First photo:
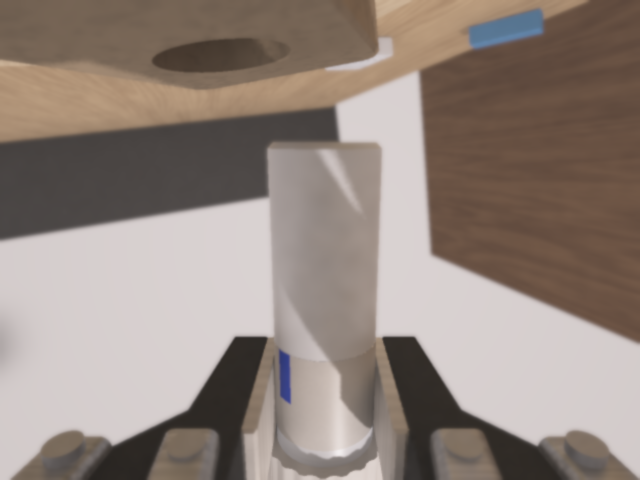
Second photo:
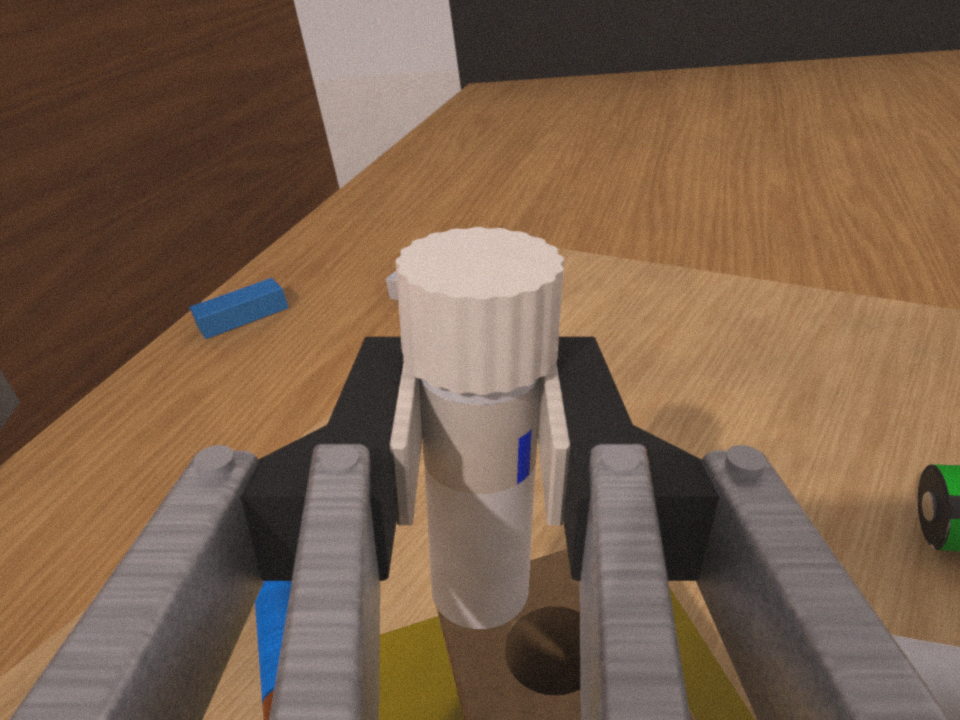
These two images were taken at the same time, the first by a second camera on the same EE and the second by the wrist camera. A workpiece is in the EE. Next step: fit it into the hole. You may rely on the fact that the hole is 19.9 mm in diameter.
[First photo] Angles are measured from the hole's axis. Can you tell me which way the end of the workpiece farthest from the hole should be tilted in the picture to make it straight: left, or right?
Right

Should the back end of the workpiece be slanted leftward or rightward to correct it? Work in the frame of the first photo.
It should be slanted rightward.

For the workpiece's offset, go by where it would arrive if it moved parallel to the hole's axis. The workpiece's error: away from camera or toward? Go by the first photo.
Away from the camera.

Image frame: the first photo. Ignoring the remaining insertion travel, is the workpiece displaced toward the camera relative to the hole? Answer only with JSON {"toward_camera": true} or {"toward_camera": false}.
{"toward_camera": false}

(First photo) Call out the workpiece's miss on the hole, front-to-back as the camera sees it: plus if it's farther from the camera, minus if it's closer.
+3.1 mm

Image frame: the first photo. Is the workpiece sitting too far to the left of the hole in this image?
No
